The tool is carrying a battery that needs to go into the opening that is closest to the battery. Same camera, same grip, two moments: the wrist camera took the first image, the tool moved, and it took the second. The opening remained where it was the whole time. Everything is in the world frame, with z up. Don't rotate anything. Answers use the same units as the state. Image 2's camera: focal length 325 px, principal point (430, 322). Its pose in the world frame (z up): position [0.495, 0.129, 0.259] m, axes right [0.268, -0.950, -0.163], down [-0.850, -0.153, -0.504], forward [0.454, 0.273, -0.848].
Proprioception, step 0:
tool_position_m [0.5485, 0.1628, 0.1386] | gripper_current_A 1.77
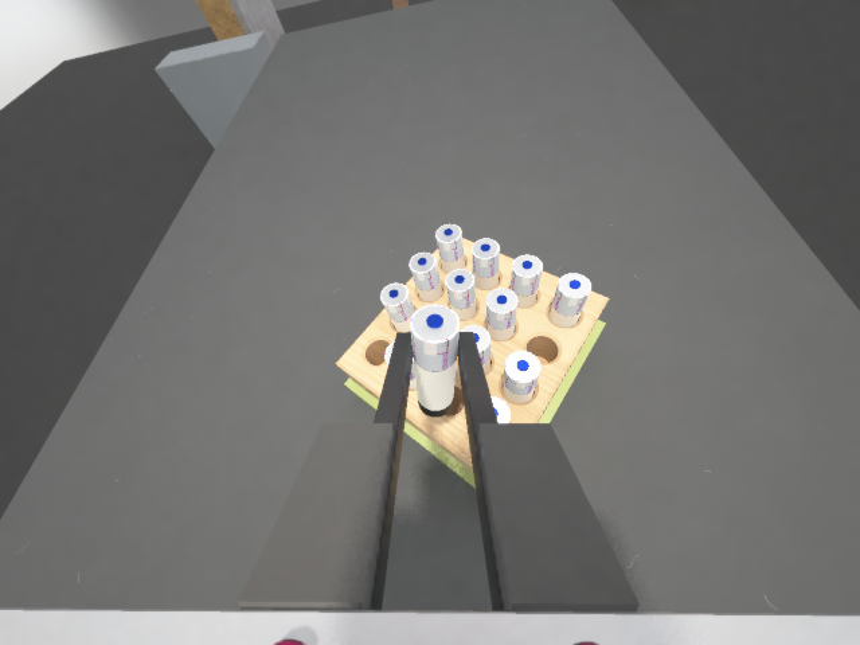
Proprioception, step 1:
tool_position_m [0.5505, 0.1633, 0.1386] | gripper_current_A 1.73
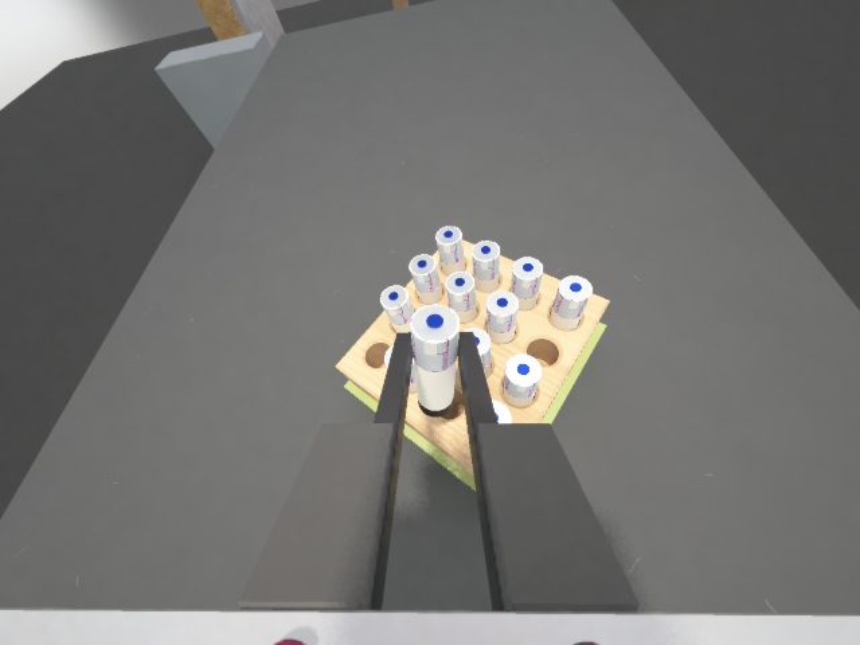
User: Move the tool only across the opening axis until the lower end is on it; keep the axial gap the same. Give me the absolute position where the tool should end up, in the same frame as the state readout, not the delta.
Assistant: [0.5591, 0.1615, 0.1386]
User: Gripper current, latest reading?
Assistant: 1.73 A
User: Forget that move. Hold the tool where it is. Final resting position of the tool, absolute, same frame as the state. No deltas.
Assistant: [0.5505, 0.1633, 0.1386]
